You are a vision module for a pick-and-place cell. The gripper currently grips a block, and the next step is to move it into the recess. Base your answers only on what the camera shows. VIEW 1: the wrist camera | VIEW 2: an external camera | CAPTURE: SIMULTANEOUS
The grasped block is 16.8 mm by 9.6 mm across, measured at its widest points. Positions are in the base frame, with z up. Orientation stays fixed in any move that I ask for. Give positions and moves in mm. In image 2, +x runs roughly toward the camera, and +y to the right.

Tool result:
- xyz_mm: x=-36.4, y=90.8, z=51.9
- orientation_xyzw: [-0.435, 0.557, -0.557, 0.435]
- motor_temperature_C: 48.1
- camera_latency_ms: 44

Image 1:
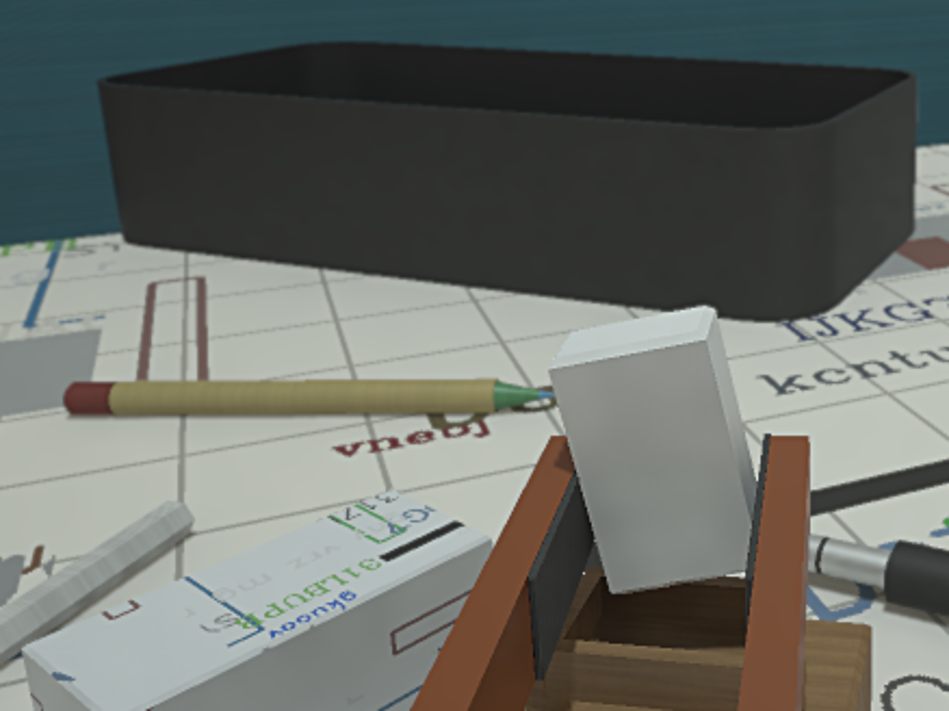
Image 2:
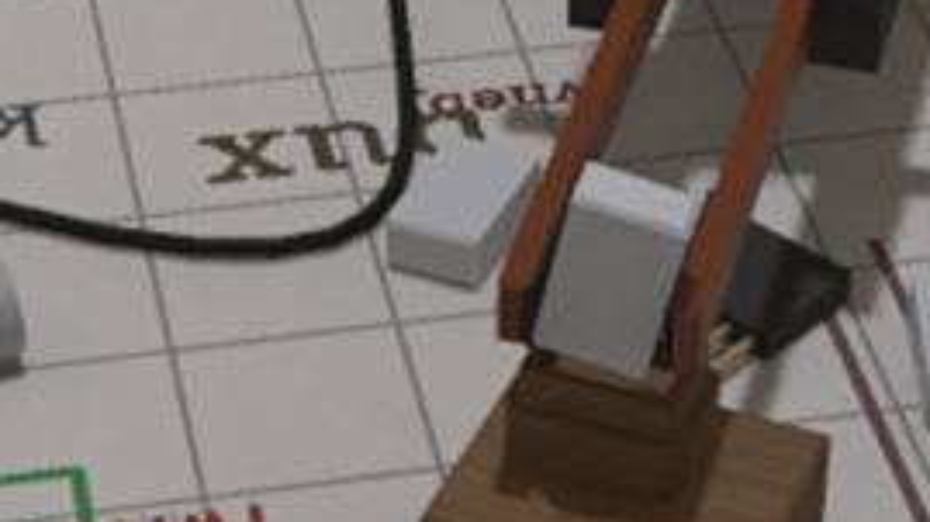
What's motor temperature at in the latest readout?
48.1 C
